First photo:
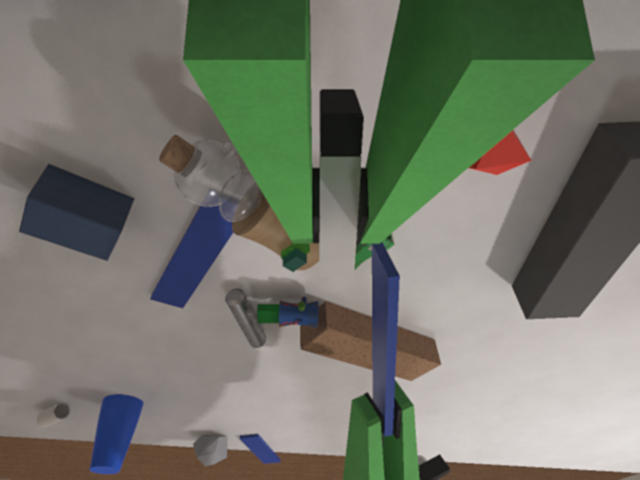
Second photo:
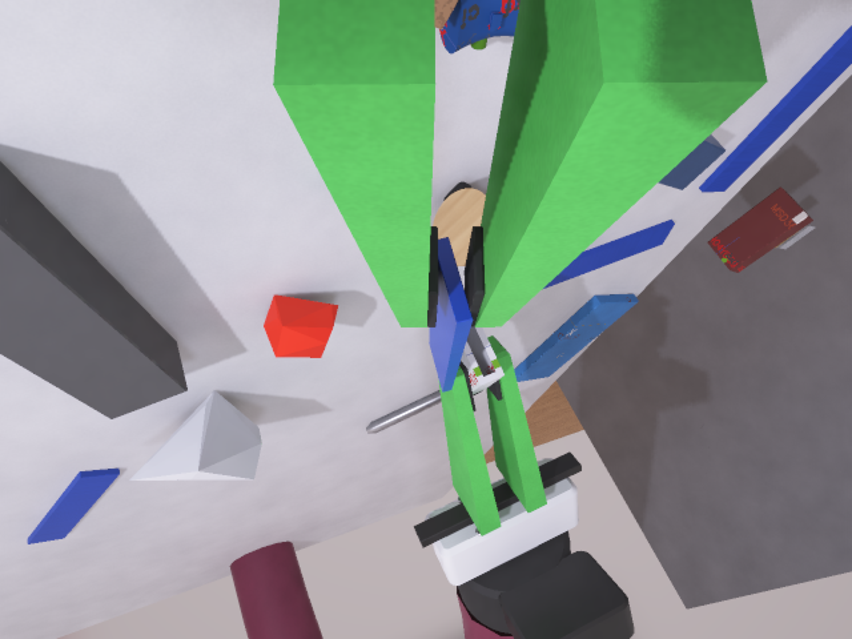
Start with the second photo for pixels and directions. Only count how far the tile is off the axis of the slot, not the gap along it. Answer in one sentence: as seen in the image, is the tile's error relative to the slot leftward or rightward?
Its error is leftward.
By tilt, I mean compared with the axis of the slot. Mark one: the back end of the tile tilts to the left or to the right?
left
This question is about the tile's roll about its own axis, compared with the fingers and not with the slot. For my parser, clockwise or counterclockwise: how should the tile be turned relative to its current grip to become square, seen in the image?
clockwise
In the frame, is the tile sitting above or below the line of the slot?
Below
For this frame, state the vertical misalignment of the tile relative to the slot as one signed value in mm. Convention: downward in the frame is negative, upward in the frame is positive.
-7.4 mm
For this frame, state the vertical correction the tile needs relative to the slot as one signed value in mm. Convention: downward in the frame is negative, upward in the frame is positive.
+7.4 mm
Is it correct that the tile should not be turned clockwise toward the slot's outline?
Yes
